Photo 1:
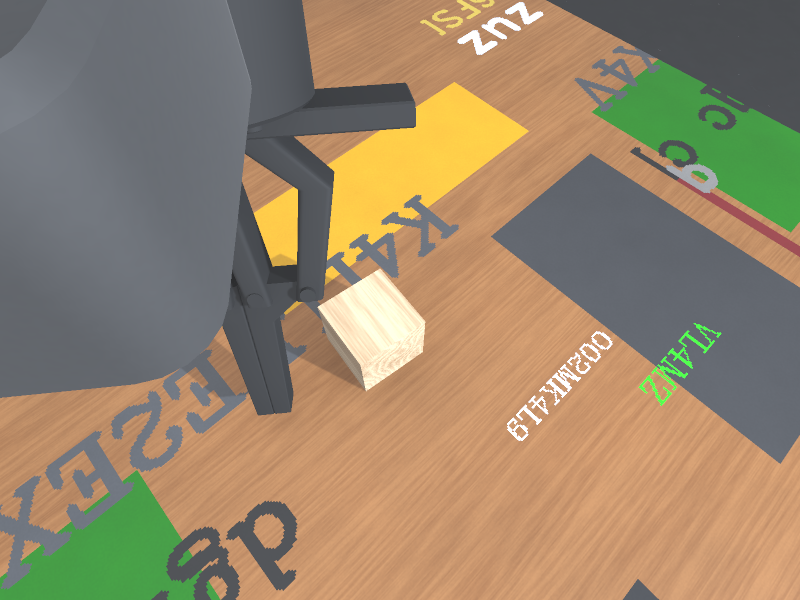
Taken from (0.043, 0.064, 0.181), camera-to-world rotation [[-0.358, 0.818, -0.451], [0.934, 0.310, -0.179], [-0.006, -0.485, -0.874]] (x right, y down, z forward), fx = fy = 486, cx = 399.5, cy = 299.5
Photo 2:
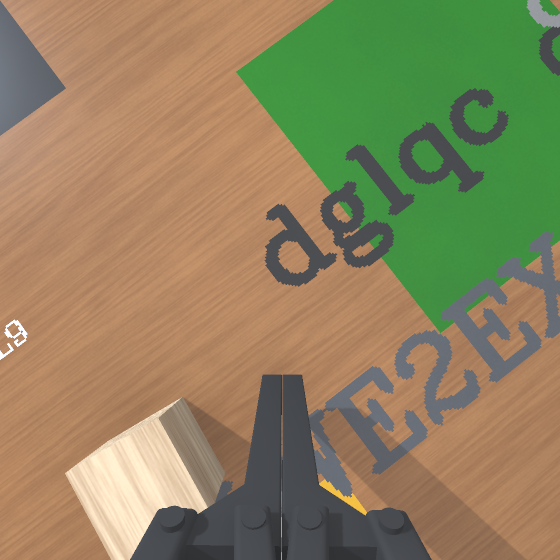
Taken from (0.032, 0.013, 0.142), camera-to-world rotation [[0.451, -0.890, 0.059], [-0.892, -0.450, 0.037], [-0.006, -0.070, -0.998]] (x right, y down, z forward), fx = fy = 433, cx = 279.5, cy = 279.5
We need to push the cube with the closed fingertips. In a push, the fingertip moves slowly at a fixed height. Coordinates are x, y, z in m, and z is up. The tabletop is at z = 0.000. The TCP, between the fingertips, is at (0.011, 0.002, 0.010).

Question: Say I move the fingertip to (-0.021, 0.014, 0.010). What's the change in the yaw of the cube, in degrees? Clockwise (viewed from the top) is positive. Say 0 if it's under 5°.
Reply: 42
